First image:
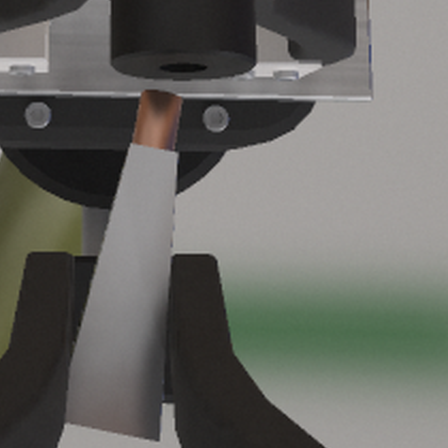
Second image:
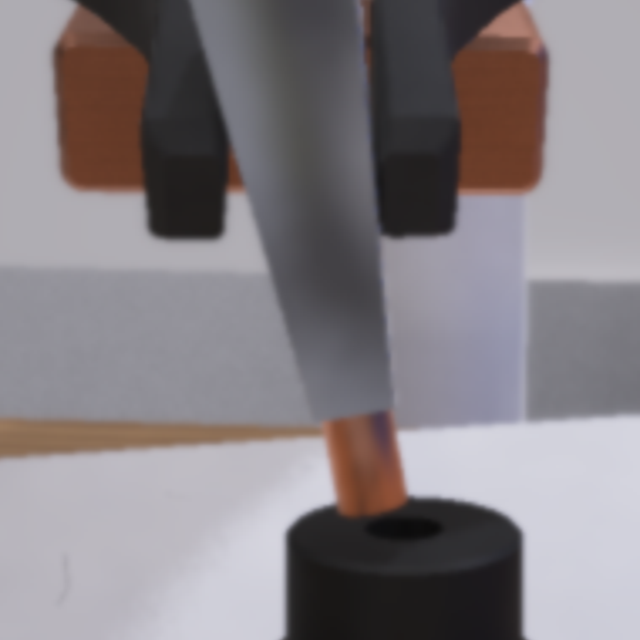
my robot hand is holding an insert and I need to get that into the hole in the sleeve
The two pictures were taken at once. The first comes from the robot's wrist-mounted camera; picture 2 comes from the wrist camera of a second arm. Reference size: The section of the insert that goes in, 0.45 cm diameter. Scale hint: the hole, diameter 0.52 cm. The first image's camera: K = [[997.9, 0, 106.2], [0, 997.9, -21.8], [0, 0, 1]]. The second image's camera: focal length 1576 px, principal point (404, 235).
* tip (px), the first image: (162, 95)
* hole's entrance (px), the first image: (183, 68)
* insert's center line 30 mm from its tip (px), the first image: (110, 390)
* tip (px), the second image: (373, 506)
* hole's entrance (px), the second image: (404, 528)
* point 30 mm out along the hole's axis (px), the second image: (404, 60)
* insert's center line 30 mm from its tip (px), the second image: (285, 29)
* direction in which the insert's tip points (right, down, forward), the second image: [0.18, 0.98, 0.06]
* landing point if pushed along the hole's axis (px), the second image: (373, 543)
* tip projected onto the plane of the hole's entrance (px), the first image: (161, 73)
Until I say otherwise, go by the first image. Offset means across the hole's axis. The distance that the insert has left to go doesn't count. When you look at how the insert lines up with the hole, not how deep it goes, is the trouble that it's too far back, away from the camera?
Yes
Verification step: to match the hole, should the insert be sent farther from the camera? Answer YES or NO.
NO
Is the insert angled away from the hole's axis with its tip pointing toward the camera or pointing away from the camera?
away
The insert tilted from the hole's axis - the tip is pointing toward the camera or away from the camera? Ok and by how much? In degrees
away, 5°
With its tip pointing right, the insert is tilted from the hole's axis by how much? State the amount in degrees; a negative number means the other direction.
10
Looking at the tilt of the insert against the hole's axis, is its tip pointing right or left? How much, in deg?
right, 10°
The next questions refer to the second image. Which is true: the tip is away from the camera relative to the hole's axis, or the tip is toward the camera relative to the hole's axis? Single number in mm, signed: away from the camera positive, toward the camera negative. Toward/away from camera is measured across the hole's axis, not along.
-3
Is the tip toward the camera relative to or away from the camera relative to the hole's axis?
toward
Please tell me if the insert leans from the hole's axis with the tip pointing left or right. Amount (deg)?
right, 10°
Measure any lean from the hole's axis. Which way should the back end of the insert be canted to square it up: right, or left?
It should be canted right.
